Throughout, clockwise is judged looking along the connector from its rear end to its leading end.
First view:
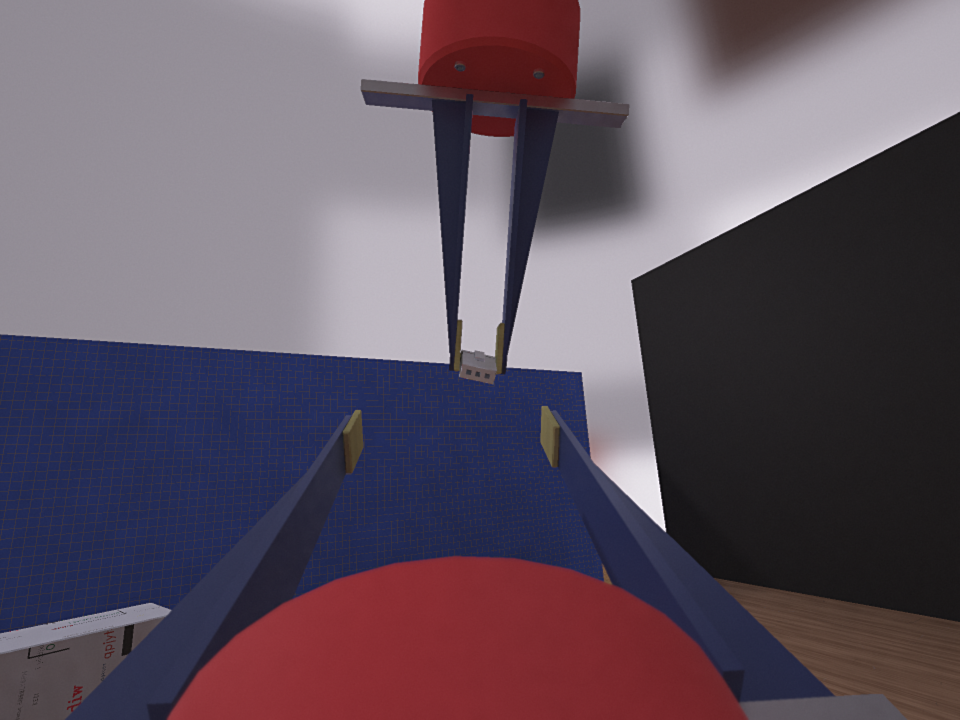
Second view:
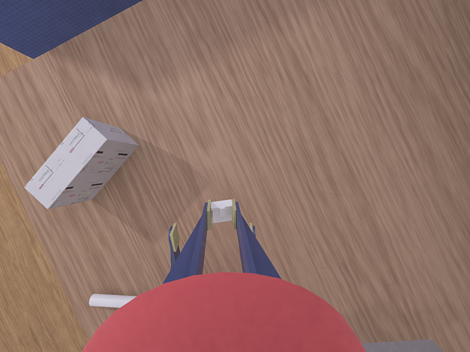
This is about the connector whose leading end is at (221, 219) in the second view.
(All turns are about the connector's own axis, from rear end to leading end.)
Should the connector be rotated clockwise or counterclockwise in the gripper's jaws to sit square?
clockwise

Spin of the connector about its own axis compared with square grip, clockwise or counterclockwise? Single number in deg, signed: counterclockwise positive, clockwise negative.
9
